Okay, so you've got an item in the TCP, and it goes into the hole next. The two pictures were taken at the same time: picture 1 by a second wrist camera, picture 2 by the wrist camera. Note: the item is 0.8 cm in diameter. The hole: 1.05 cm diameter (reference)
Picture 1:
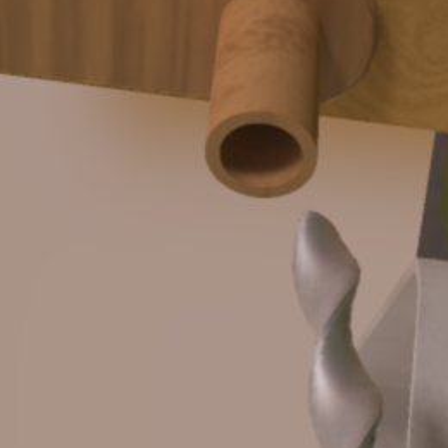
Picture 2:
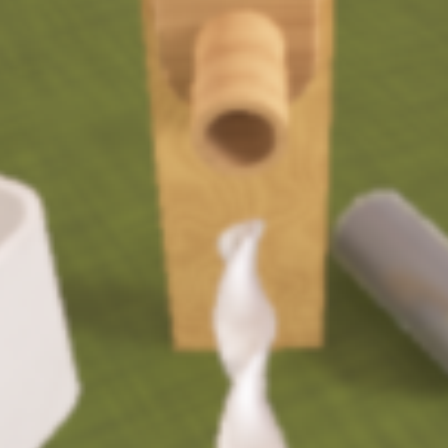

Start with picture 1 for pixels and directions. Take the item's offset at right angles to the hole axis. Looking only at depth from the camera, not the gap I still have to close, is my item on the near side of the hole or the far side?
It's on the far side.
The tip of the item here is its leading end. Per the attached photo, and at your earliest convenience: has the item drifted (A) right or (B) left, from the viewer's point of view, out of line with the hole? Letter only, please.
A
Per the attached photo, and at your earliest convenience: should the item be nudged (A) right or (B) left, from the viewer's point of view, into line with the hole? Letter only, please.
B
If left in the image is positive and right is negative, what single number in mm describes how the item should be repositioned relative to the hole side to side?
+8 mm
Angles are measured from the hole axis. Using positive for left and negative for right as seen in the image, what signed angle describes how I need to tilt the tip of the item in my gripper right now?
-7°
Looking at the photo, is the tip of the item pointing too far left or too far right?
It's pointing too far left.
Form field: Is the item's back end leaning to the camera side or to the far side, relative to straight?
The back end leans 2° to the camera side.
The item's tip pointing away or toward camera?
away
